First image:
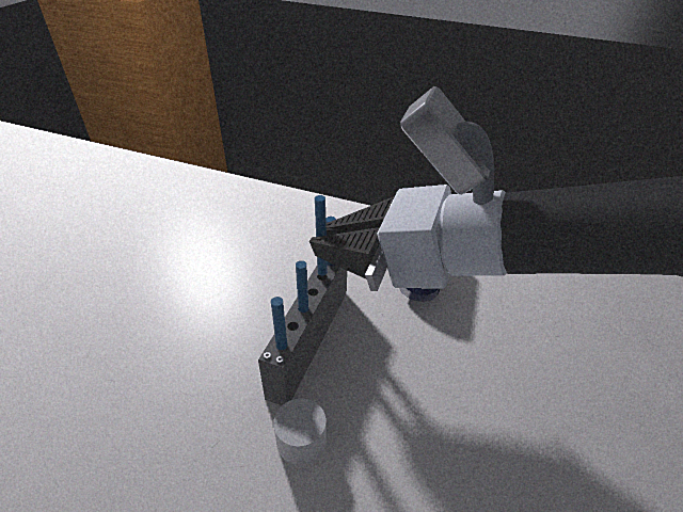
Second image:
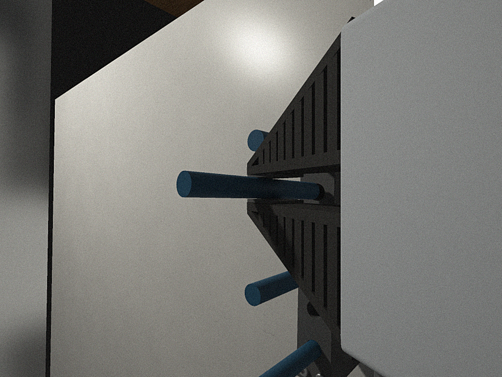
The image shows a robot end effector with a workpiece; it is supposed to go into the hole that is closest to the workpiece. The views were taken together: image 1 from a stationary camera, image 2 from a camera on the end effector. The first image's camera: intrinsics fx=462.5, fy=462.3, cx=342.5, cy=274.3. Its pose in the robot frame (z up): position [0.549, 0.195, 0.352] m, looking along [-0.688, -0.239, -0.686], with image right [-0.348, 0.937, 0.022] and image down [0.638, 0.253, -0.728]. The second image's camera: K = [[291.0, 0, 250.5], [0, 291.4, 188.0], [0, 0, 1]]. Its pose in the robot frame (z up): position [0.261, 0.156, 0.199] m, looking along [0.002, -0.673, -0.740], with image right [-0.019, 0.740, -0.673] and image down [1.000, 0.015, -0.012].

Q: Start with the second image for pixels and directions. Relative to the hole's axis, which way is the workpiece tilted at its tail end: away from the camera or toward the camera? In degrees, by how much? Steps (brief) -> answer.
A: If it were straight, the workpiece would be seen about 30° from end-on
It's seen about 32° from end-on
Its tail end leans 32 - 30 = 2° away from the camera, so its tip points toward the camera
Answer: Away, 2 degrees
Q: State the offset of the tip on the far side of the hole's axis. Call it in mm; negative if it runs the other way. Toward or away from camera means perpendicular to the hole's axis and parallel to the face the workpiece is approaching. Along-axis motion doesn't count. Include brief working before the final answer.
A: The second image: tip at [312, 191], hole at [316, 192]
The first image: tip at [322, 272], hole at [322, 276]
Let g be the gap along the axis, d the offset away from the second image's camera, and s the offset downward in the second image
s ≈ -0.7 mm
In the second image it looks 2.4 mm out along the axis: 0.49 g + 0.87 d = 2.4
In the first image it looks 4.0 mm out along the axis: 0.72 g + 0.26 d - 0.64 s = 4.0
Solving: g = 4.9 mm, d = 0.0 mm
Answer: 0.0
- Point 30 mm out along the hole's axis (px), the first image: [321, 252]
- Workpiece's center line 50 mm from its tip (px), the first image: [320, 228]
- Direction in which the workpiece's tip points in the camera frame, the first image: [0.00, 0.75, 0.66]
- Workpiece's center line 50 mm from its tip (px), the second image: [245, 187]
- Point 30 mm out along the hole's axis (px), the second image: [284, 192]
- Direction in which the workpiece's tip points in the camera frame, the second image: [0.69, 0.04, 0.72]
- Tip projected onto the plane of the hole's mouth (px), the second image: [316, 191]
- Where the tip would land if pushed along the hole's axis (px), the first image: [322, 276]
